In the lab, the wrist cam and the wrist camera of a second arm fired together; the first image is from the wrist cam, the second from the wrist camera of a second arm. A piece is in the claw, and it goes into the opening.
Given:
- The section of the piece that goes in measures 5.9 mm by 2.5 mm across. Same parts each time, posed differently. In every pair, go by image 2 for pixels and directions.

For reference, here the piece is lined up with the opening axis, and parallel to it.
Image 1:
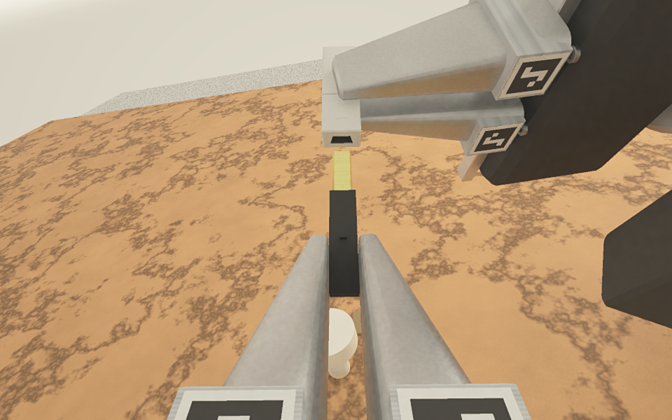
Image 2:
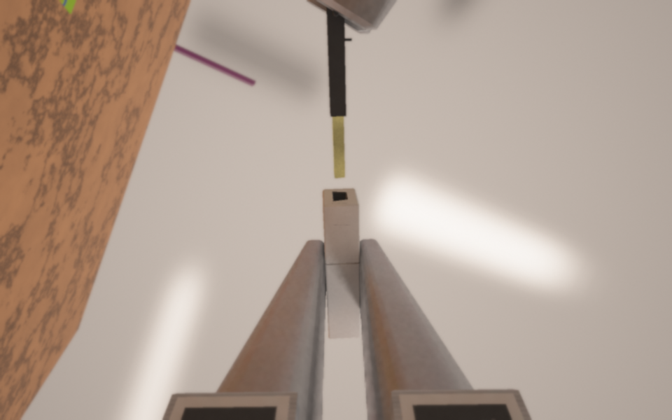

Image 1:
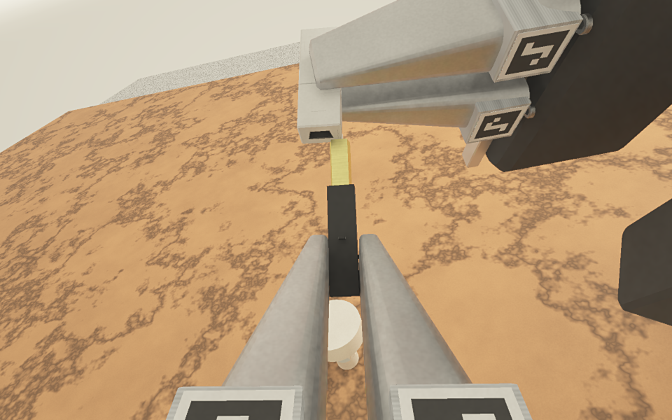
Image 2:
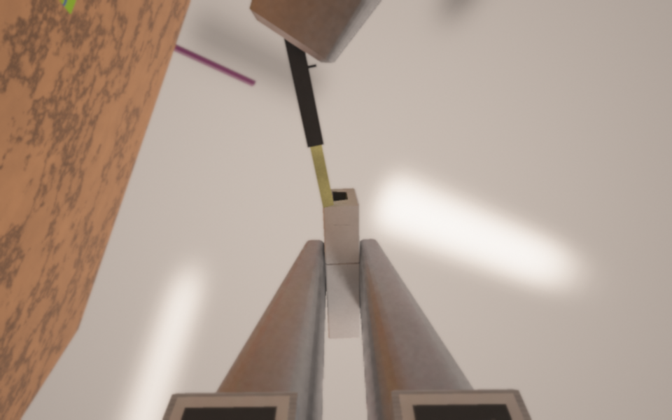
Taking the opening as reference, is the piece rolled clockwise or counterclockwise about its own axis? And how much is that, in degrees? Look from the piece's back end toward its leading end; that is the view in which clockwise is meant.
2 degrees counterclockwise
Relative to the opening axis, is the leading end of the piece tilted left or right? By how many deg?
9 degrees right
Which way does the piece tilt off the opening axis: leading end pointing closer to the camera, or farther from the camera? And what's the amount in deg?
0 degrees
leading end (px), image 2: [327, 202]
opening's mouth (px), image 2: [339, 195]
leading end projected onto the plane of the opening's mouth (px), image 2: [327, 204]
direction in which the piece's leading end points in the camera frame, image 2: [0.18, 0.91, 0.37]
